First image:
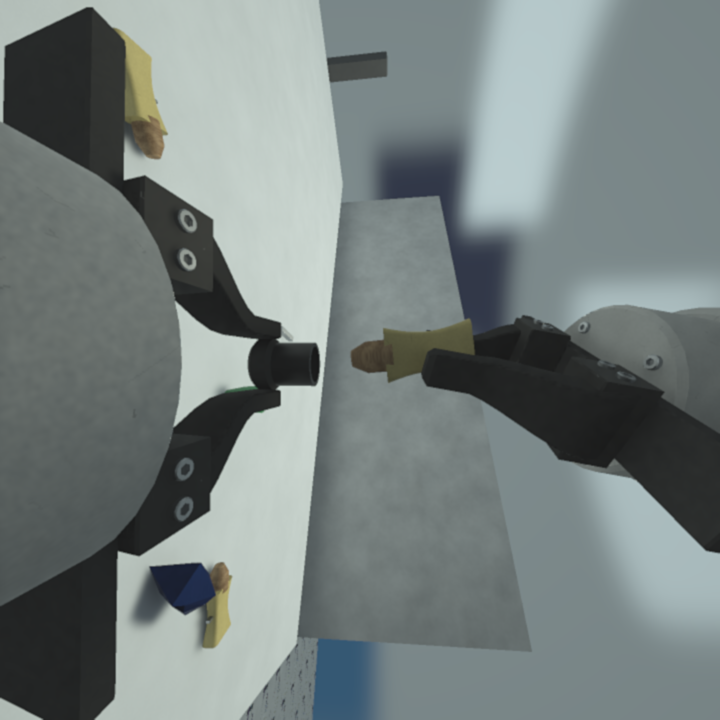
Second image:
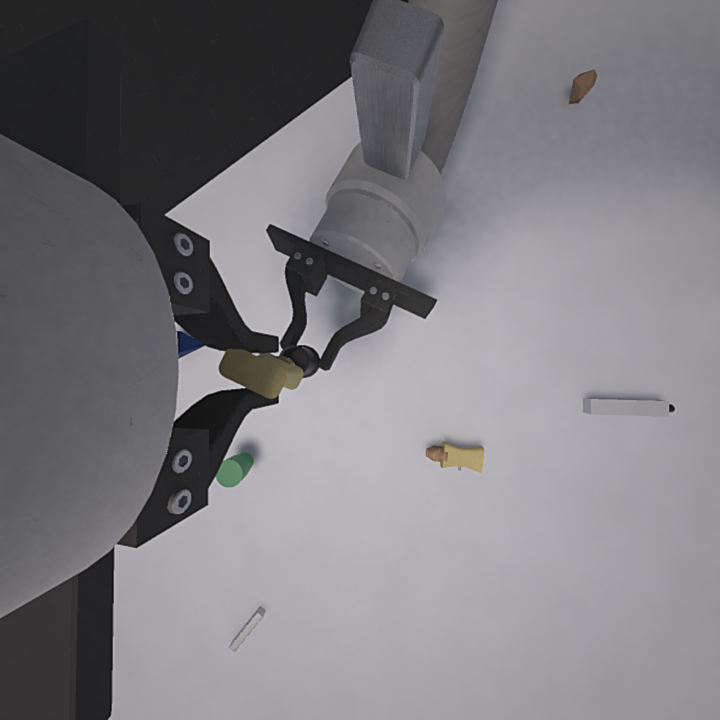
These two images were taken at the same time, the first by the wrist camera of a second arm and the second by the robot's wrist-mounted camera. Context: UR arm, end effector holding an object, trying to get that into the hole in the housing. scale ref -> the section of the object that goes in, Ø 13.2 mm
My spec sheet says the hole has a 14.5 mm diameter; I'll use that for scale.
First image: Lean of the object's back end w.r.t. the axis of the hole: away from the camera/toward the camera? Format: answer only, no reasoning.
toward
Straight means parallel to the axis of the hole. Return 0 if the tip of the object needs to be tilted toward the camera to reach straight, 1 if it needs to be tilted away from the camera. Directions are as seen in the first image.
0
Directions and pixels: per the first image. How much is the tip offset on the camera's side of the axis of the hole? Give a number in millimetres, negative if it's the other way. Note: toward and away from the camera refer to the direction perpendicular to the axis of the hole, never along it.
-4.6
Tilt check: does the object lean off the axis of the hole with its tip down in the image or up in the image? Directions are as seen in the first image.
down
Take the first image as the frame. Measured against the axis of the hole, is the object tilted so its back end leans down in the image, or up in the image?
up
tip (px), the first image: (352, 358)
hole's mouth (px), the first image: (315, 364)
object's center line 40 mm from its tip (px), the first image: (451, 349)
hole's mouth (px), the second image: (293, 360)
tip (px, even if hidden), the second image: (285, 370)
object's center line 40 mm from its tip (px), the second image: (259, 372)
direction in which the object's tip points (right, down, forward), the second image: [-0.03, 0.02, 1.00]
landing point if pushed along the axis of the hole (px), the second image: (293, 369)
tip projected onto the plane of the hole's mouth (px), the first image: (318, 358)
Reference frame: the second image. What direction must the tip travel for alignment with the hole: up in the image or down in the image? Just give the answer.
up
